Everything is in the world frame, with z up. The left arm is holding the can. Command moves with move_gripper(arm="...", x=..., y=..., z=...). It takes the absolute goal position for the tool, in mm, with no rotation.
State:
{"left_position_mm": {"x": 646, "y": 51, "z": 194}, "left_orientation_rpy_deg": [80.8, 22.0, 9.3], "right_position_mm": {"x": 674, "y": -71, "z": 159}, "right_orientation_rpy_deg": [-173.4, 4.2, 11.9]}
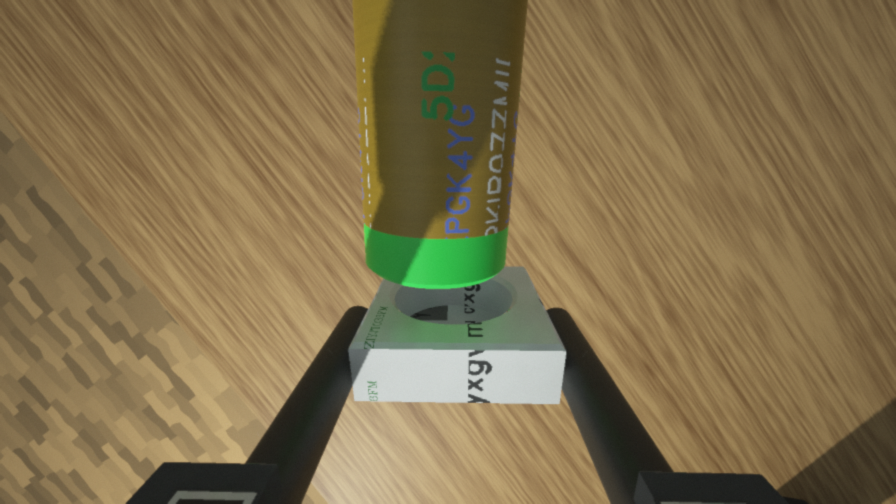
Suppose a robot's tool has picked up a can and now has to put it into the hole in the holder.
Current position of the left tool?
{"x": 646, "y": 51, "z": 194}
